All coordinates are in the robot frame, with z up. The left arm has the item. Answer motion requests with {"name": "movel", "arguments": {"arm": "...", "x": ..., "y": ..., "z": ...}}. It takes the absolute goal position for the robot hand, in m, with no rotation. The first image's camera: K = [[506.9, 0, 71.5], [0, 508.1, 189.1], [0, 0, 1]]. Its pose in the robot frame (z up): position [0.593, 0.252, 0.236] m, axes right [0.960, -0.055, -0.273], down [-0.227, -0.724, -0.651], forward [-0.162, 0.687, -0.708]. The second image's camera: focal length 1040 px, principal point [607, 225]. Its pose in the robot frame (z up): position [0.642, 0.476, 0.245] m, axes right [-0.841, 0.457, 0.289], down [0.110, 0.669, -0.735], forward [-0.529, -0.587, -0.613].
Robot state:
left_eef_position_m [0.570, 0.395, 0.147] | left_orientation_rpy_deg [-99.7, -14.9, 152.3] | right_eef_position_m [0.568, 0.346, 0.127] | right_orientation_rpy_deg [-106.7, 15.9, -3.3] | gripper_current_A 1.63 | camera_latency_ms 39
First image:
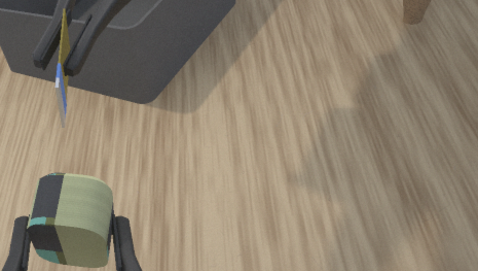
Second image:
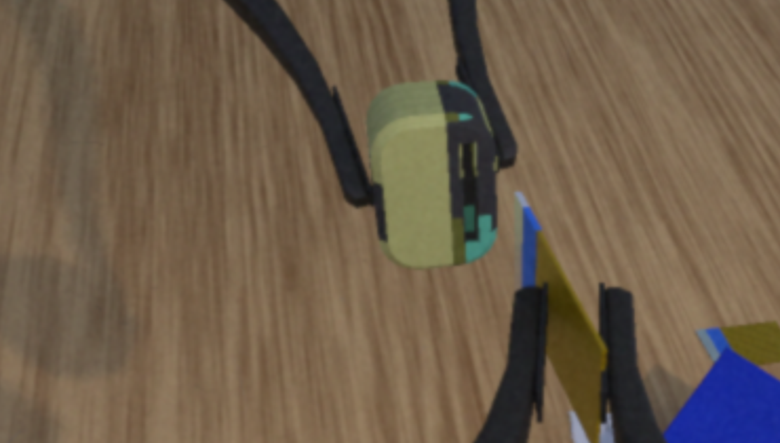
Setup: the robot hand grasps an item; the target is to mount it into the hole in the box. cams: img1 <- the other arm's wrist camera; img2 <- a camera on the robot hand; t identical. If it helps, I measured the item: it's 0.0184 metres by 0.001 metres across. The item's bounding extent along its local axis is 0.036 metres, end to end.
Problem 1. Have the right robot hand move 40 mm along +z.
{"name": "movel", "arguments": {"arm": "right", "x": 0.568, "y": 0.346, "z": 0.167}}
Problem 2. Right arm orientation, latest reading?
[-106.7, 15.9, -3.3]
